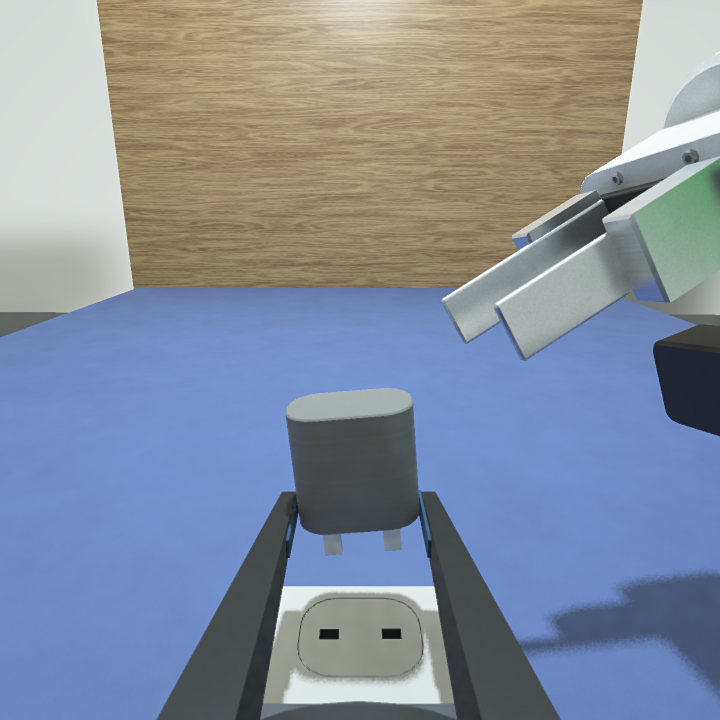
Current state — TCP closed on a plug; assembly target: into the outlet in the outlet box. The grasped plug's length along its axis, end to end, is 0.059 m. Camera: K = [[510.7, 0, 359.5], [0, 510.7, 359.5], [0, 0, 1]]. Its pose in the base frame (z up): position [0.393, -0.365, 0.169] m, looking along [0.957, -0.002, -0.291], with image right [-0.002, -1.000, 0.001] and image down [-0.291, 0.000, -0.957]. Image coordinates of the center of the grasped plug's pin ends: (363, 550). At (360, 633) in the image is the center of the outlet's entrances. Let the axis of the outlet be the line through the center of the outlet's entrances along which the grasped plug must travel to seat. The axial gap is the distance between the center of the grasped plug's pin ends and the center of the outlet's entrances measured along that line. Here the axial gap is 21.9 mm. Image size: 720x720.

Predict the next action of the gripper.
Tilt the plug's back end 5.0° right, pivoting on its tip. Move the plug 1 mm left and 17 mm closer to the camera. Then push it straight in.

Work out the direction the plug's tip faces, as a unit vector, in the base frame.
[-0.02, -0.09, -1.00]

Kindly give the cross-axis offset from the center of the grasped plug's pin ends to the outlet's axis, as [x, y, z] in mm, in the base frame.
[-17.0, 1.2, 0.0]

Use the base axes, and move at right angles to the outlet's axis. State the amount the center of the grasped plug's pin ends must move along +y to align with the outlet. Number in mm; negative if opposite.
1

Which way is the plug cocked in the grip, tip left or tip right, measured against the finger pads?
right

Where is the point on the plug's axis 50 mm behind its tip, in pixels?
(351, 426)

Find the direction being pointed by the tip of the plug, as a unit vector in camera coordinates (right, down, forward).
[0.09, 0.96, 0.28]

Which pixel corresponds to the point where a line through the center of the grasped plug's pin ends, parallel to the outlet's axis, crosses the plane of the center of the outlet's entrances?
(363, 598)
